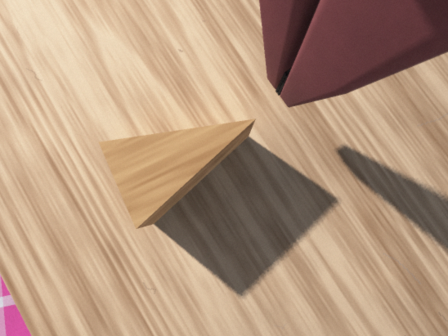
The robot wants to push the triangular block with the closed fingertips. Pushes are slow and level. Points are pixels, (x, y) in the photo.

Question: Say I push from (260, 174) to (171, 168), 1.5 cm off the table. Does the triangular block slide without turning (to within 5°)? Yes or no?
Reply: No
